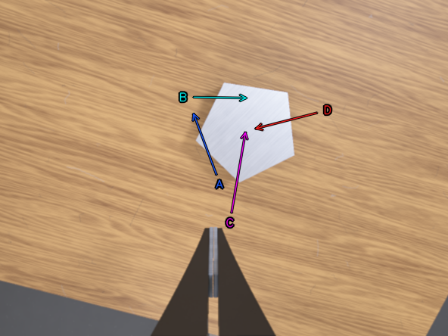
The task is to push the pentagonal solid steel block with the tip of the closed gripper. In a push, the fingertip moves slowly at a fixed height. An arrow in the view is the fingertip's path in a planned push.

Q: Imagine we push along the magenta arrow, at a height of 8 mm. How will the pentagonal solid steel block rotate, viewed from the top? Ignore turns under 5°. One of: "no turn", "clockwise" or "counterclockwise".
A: no turn
